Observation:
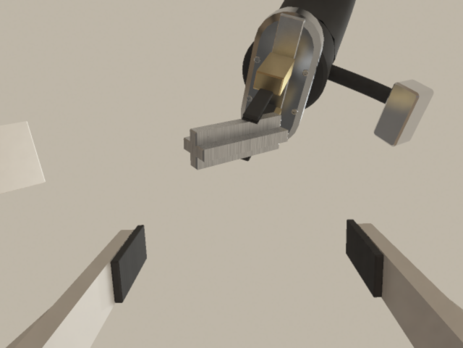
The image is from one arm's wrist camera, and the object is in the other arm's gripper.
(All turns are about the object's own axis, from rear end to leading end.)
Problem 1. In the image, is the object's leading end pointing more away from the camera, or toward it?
Toward
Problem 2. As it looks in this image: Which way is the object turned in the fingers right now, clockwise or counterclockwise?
Counterclockwise
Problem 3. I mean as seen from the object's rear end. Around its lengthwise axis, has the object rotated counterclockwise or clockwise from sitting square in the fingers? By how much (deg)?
14° clockwise
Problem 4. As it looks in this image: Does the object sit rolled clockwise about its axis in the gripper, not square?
No
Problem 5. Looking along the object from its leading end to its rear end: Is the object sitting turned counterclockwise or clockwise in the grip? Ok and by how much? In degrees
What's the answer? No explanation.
14° counterclockwise
